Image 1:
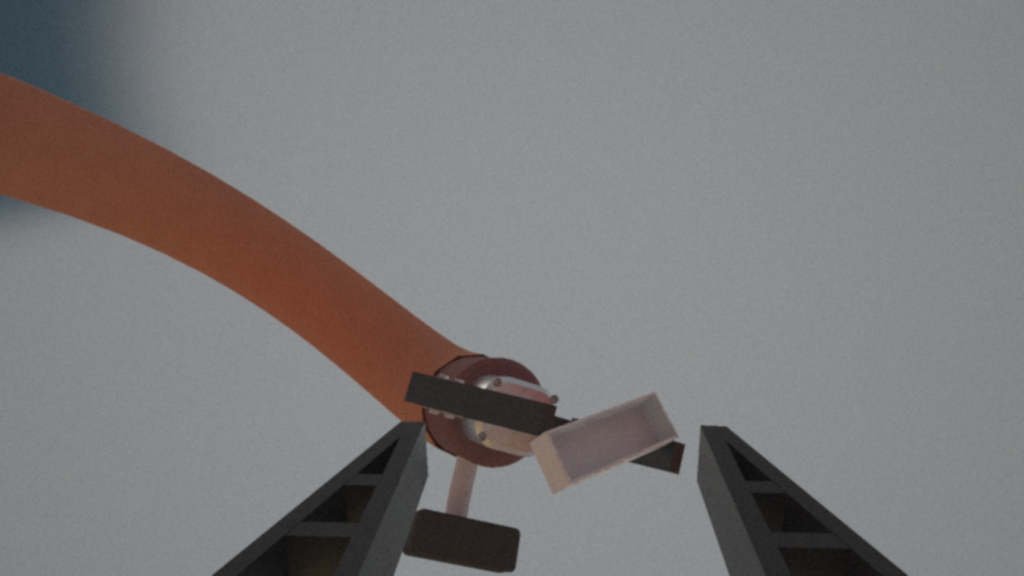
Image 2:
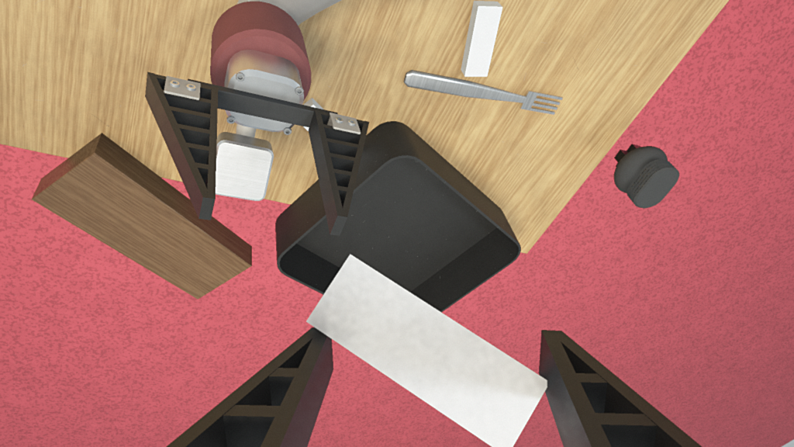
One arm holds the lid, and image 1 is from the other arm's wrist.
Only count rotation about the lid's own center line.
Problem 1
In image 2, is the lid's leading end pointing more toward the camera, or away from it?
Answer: Away

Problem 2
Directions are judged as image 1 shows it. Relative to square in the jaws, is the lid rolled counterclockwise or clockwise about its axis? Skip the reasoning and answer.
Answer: Counterclockwise

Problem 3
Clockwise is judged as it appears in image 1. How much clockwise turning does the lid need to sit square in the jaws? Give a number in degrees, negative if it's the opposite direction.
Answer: 31.9
